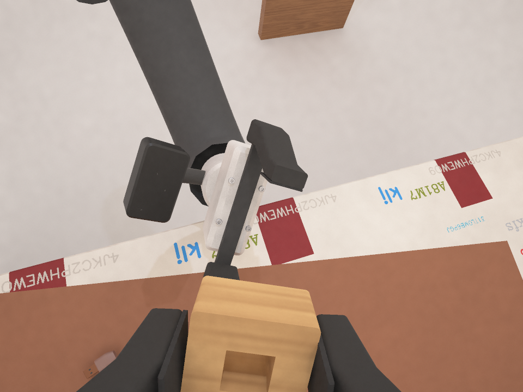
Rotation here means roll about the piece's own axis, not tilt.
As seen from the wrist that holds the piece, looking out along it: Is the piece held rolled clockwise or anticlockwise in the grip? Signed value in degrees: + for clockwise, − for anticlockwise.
7

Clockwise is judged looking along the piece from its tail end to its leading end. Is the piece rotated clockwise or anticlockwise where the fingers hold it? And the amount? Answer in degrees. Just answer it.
clockwise, 7°
